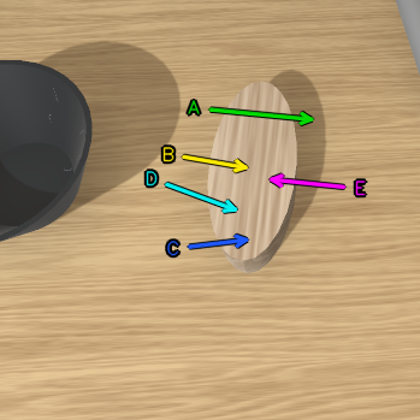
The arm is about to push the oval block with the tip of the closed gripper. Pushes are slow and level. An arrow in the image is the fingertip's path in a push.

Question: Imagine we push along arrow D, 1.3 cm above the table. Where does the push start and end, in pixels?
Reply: From (167, 184) to (234, 209)

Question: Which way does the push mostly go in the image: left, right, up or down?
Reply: right

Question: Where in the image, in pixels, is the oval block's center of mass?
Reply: (255, 172)

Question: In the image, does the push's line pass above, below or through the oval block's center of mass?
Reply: Below it

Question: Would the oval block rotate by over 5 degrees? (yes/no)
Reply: yes
